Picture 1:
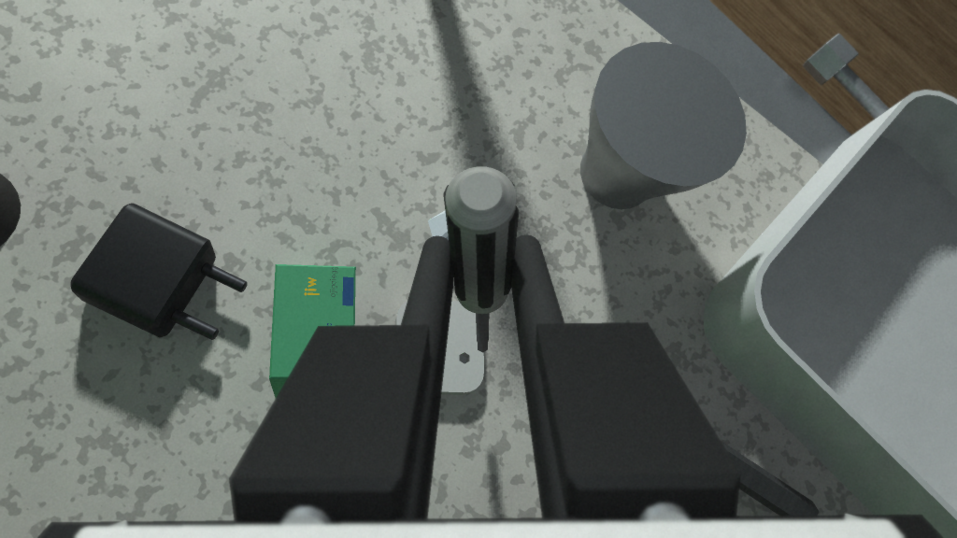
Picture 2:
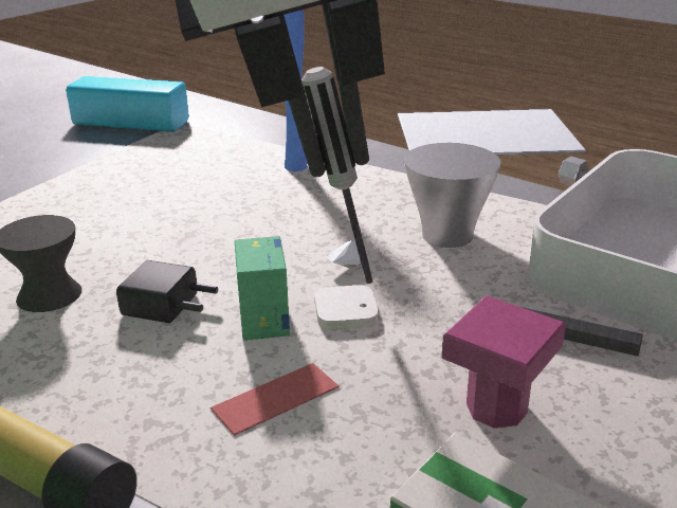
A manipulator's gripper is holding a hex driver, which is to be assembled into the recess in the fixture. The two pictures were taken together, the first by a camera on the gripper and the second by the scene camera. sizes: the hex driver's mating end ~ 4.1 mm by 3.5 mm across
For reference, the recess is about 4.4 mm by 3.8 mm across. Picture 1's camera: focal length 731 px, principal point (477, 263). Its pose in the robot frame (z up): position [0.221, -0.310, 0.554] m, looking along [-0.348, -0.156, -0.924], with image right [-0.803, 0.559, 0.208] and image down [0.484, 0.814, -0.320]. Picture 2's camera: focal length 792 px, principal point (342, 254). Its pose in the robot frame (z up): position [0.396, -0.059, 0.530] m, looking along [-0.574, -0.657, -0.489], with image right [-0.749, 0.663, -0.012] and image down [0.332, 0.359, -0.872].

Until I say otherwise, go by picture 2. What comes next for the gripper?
Swing the hex driver's tail end 13 degrees right, pivoting on its bottom. Shift the hex driver 3.6 mm left and 1.7 mm toward the camera. Then guide it straight in.
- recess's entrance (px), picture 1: (464, 358)
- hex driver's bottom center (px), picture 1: (482, 347)
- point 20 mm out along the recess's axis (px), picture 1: (475, 346)
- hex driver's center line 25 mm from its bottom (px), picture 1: (482, 326)
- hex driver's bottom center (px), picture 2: (369, 282)
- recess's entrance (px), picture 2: (363, 305)
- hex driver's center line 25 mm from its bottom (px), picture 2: (359, 242)
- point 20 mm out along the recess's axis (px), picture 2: (363, 273)
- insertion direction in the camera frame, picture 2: [0.01, 0.87, 0.49]
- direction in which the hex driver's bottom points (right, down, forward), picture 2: [0.23, 0.86, 0.46]
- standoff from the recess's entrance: 13.8 mm
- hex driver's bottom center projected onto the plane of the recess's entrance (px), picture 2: (369, 303)
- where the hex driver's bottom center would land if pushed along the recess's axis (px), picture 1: (474, 355)
